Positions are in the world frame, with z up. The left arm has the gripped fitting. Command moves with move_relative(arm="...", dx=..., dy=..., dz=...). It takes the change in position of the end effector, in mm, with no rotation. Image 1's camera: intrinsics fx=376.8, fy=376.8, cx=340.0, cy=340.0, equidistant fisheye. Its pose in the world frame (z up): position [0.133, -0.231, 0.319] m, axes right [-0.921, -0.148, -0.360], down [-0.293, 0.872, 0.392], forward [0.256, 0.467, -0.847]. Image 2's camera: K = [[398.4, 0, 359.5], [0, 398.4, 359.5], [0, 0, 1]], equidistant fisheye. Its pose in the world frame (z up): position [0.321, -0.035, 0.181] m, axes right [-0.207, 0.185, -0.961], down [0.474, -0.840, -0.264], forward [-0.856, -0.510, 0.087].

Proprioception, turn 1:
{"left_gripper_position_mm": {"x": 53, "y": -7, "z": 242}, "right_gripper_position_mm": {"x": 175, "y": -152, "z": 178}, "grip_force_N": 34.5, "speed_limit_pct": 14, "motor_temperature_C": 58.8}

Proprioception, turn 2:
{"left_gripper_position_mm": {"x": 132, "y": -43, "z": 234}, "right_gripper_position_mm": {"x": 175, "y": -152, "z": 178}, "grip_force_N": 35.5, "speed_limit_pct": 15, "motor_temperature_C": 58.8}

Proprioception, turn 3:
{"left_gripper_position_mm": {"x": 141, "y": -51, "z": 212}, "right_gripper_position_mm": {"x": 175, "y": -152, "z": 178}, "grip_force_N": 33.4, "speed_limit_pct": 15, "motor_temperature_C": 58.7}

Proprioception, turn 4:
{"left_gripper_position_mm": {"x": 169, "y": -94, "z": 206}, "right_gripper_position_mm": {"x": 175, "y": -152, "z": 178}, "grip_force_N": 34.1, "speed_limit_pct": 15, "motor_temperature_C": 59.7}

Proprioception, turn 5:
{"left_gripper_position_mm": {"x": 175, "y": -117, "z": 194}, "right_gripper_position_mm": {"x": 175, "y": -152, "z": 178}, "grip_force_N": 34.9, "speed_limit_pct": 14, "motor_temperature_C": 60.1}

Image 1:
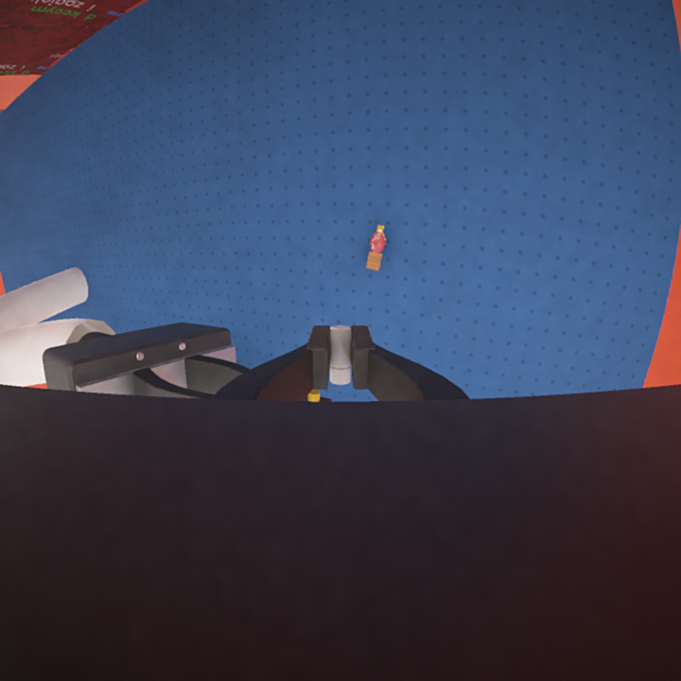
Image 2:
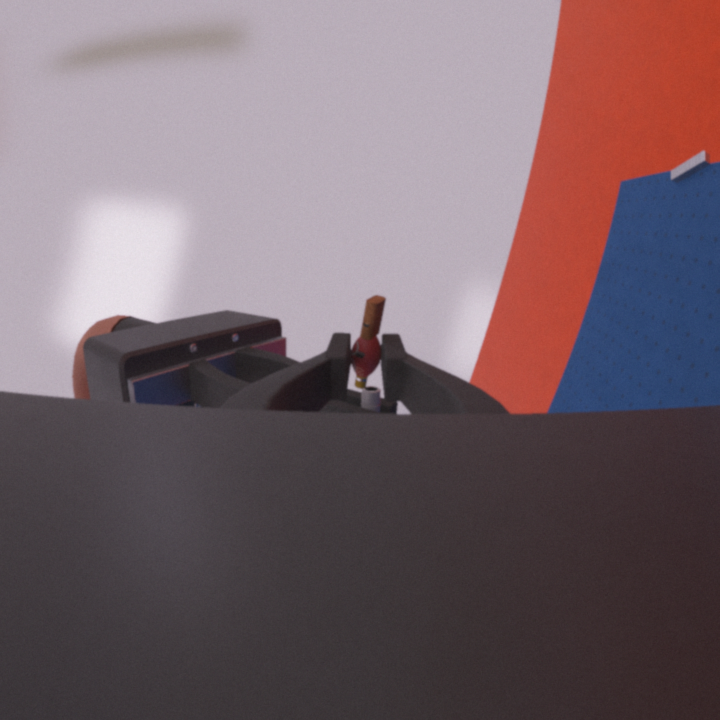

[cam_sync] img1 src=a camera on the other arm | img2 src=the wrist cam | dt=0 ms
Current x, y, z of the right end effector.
{"x": 175, "y": -152, "z": 178}
